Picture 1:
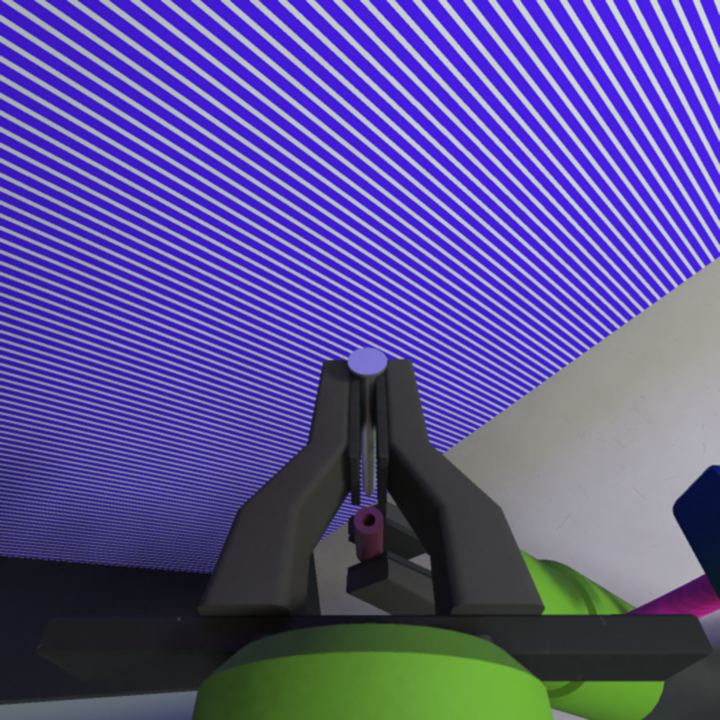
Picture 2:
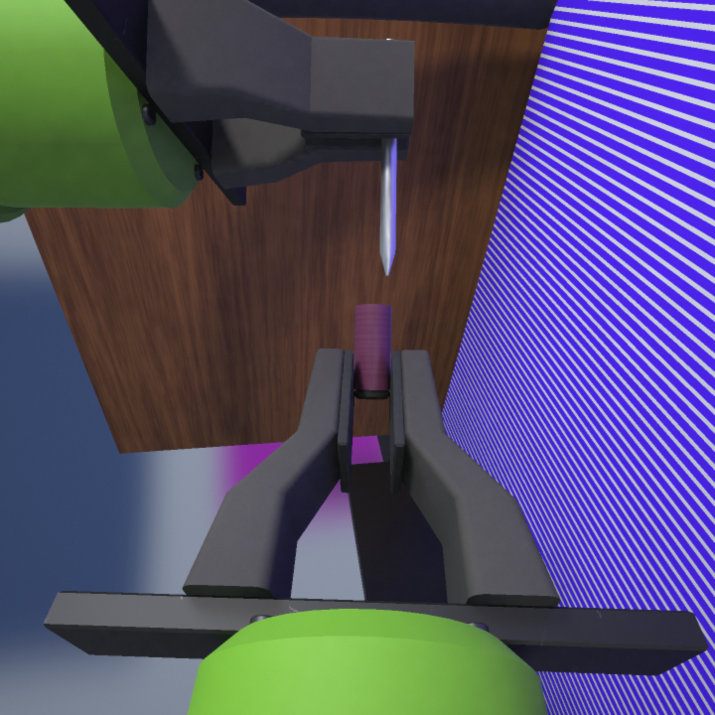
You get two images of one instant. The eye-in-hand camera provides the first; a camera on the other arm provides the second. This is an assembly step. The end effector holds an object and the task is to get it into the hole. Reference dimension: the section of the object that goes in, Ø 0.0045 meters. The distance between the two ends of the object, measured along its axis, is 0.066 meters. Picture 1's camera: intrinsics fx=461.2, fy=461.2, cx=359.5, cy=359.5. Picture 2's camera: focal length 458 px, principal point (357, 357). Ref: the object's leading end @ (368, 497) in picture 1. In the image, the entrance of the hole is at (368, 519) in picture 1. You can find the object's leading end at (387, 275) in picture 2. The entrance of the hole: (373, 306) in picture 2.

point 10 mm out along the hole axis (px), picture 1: (368, 505)
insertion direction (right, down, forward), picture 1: [0.02, 0.73, 0.69]
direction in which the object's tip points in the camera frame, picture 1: [0.02, 0.73, 0.69]
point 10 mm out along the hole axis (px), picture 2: (373, 272)
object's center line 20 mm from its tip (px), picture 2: (388, 206)
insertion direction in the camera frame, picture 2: [-0.02, 1.00, -0.03]
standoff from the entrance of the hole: 8.9 mm
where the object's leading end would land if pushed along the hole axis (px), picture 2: (386, 306)
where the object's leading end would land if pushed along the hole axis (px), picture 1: (369, 509)
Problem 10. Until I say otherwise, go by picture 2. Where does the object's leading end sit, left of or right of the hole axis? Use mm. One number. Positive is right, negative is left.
+3.9
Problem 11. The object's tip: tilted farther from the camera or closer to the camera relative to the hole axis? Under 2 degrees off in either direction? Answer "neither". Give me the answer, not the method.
neither
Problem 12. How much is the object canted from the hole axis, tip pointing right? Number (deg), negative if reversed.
0
